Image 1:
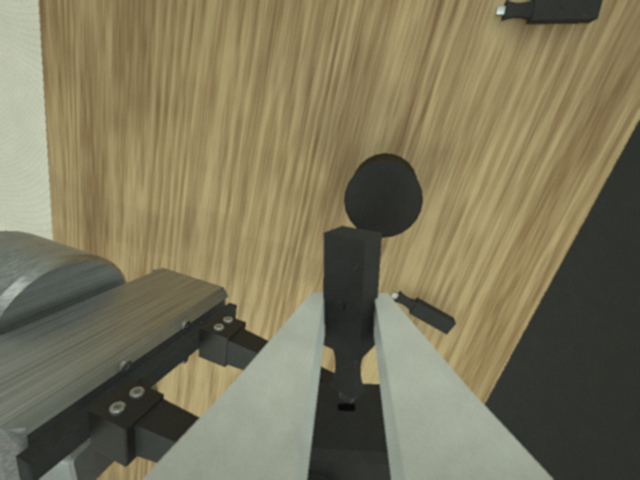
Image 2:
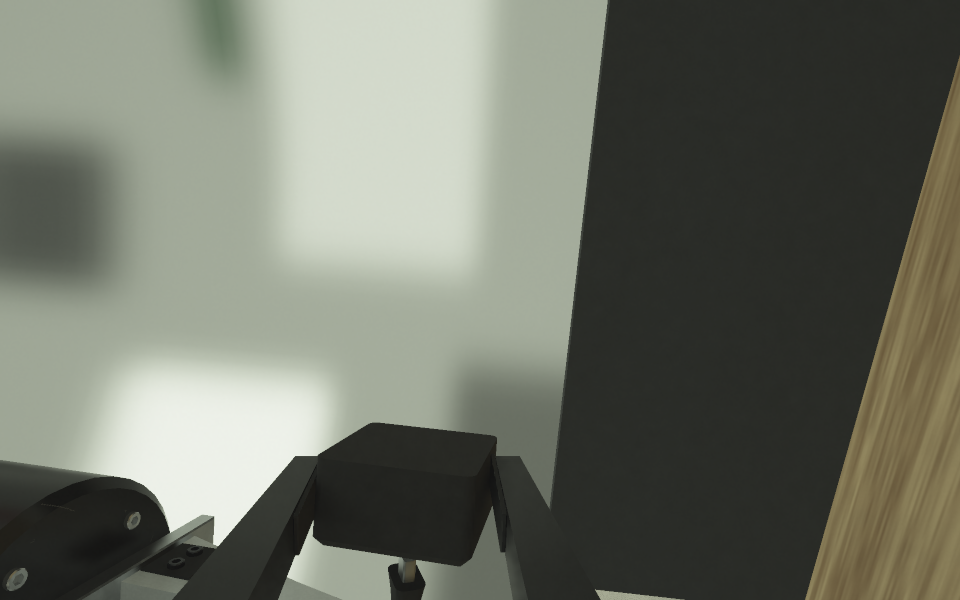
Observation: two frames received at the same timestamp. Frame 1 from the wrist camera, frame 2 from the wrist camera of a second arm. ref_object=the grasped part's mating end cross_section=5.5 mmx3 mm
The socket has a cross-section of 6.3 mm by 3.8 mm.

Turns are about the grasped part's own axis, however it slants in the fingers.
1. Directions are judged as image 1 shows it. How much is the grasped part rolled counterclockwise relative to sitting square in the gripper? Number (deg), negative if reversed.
-31.7
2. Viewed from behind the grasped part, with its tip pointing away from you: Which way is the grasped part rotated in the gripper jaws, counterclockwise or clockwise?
Clockwise
